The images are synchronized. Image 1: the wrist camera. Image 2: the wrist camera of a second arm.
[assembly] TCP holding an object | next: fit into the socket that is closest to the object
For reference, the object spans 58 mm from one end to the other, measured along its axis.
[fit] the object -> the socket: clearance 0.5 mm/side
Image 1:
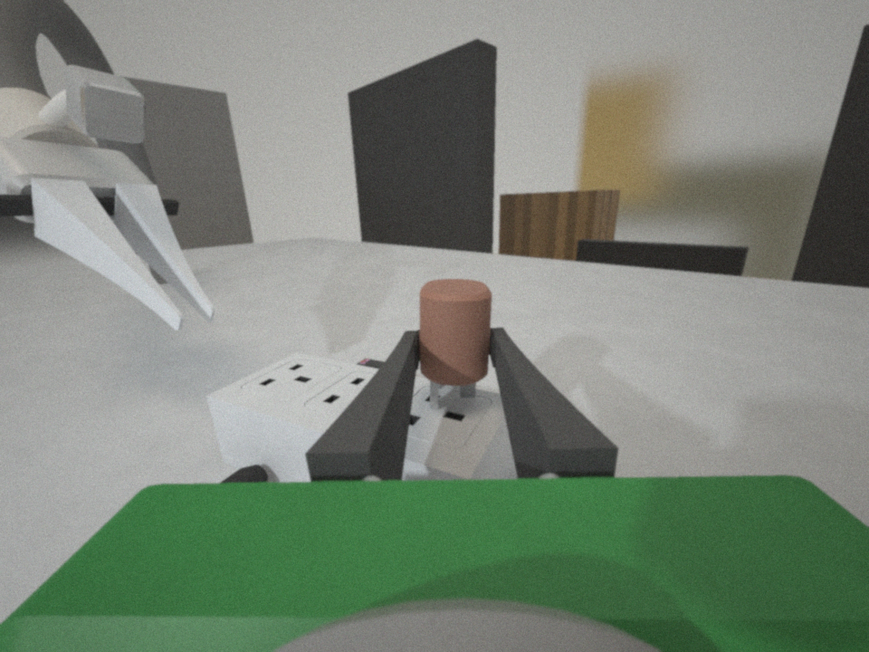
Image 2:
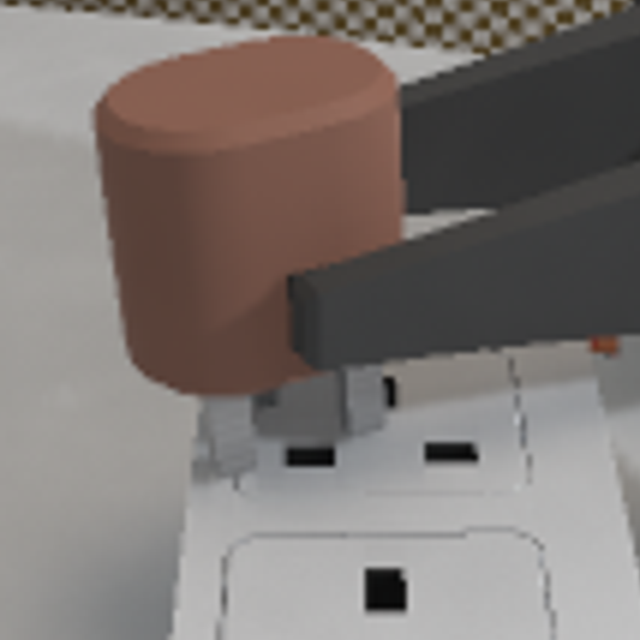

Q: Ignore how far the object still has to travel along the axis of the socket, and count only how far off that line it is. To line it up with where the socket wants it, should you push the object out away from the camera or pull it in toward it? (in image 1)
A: Pull in

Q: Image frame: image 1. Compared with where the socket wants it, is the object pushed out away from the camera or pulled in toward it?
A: Pushed out

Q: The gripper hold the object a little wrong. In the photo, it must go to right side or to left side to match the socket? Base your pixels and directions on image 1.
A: Left side

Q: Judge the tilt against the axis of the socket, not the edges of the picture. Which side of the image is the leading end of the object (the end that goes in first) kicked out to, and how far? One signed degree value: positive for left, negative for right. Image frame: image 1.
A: 2°

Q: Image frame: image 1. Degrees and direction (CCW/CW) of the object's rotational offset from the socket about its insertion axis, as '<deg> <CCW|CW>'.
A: 24 CCW

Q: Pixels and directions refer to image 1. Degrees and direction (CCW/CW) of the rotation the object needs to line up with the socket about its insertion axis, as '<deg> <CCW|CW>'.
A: 24 CW

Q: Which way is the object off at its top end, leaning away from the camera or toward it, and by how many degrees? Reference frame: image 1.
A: Away from the camera, 2°

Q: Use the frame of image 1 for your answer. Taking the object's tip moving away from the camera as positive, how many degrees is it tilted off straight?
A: -2°

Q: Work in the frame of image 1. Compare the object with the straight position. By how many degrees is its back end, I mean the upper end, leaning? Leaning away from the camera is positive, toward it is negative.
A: +2°
